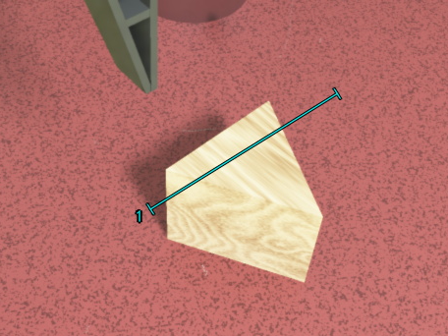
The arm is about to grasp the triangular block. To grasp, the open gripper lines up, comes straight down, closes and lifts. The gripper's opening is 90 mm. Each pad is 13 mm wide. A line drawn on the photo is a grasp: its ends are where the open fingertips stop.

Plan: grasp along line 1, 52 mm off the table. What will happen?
The fingers miss it, and close on air.
